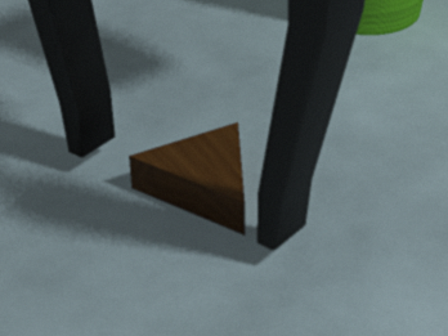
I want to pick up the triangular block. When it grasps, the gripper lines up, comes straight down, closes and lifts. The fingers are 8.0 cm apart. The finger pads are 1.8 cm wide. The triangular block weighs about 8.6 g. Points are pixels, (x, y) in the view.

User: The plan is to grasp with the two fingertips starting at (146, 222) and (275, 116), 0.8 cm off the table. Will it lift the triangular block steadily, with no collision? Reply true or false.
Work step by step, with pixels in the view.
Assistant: Way in: clear.
The fingers overlap it by 0.7 cm from their tips.
Width at the pads: 3.9 cm
Once gripped, the pads press on it head-on.
Weight: about 8.6 g
Center of mass: (204, 175), 0.5 cm horizontally from the middle of where it's gripped
The pads can hold that.
Answer: true
